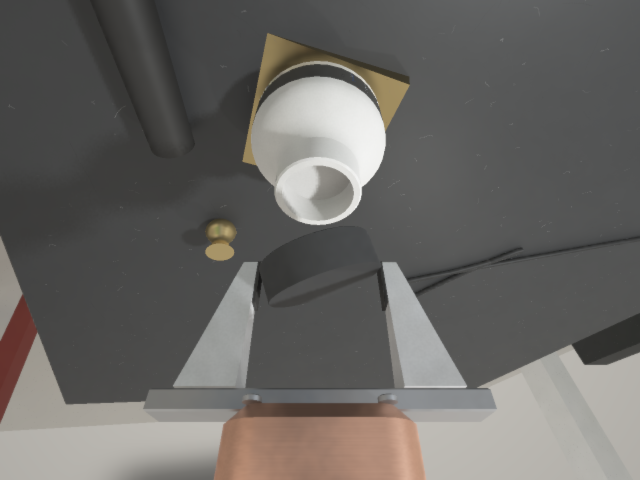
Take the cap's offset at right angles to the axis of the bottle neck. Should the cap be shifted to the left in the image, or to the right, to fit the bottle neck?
It should be shifted to the right.

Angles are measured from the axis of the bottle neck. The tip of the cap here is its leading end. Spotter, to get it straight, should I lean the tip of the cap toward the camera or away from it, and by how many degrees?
Away from the camera, 21°

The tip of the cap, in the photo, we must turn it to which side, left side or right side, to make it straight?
right

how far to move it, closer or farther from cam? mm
closer, 1 mm

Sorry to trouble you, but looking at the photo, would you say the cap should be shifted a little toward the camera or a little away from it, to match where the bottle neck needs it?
toward

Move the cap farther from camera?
No
